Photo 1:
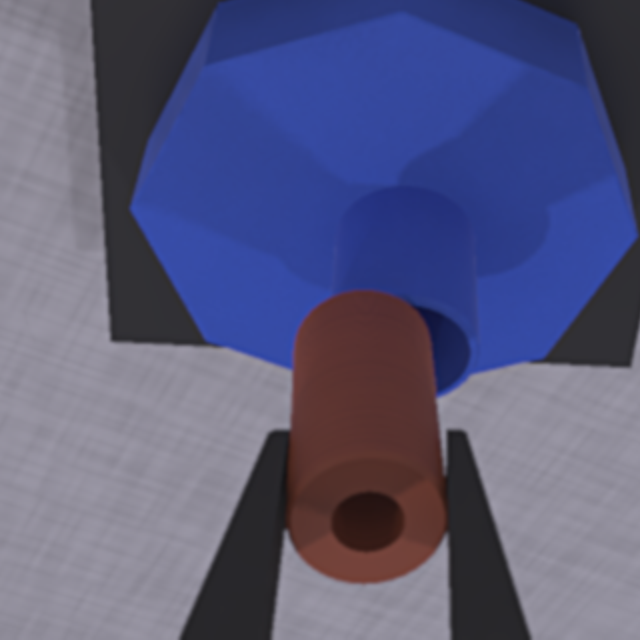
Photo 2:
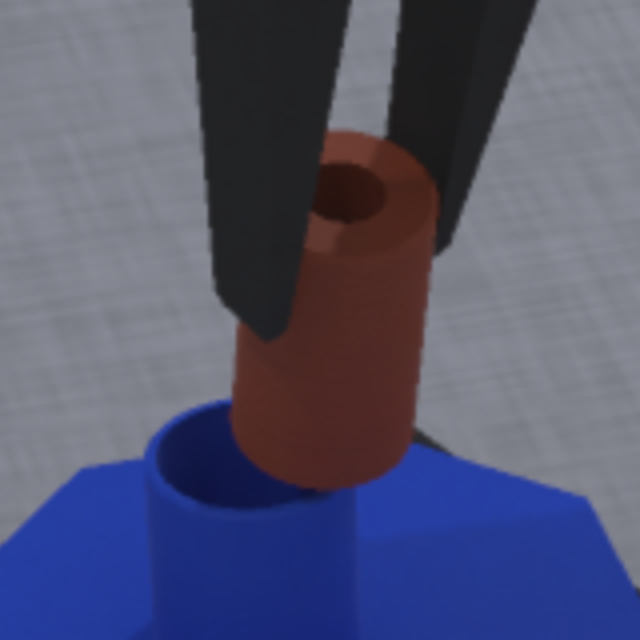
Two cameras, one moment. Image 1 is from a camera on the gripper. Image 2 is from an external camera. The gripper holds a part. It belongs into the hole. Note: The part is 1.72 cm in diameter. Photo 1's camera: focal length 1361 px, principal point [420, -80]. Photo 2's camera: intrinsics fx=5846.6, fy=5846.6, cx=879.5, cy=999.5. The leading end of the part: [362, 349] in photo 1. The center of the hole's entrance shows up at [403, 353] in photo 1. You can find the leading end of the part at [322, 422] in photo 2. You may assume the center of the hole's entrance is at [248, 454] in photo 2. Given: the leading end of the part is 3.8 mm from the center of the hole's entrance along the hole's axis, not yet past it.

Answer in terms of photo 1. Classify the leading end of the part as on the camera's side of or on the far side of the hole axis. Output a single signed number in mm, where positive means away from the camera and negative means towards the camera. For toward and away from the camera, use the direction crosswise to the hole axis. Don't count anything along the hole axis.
-4.7
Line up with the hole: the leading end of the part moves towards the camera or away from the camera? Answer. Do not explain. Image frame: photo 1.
away
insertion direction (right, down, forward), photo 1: [0.00, -0.50, 0.87]
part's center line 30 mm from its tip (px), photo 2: [343, 192]
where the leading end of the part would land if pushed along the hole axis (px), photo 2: [323, 455]
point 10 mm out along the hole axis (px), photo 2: [244, 367]
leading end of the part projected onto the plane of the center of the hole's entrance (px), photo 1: [363, 326]
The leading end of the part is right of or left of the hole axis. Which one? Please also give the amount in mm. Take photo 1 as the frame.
left, 5.3 mm
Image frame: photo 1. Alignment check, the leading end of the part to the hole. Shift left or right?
right
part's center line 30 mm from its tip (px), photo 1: [368, 522]
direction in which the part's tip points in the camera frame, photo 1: [-0.06, -0.30, 0.95]
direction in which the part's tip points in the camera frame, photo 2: [-0.14, 0.61, 0.78]
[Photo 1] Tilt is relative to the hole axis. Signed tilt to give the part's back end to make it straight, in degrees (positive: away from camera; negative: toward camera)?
+12°
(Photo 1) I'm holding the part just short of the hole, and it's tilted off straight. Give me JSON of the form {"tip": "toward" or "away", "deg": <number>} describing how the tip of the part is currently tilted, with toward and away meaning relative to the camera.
{"tip": "away", "deg": 12}
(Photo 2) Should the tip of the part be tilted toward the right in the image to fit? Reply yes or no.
yes
